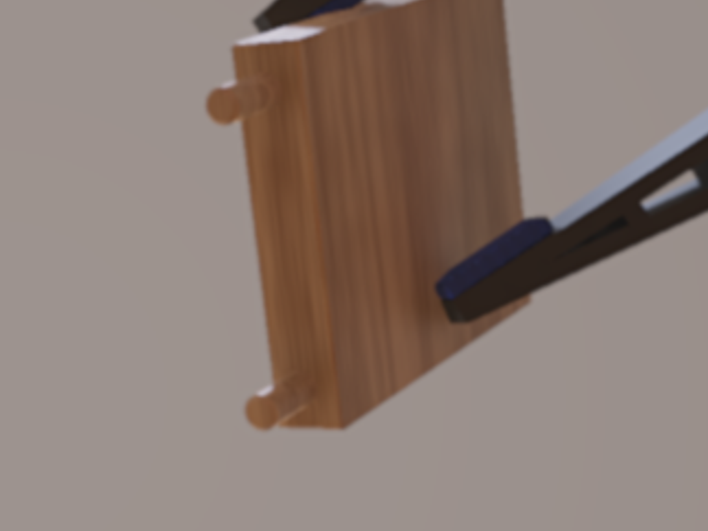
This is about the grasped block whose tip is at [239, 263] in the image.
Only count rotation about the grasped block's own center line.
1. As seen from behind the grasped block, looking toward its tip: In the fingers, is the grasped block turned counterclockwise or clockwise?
counterclockwise
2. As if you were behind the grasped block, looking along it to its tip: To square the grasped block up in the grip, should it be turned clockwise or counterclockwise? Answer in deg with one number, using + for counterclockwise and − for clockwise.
-26
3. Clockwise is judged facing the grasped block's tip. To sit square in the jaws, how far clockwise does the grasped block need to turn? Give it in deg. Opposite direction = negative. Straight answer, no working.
-26
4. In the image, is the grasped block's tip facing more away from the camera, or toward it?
toward
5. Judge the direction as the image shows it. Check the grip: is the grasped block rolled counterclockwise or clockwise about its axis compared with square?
clockwise
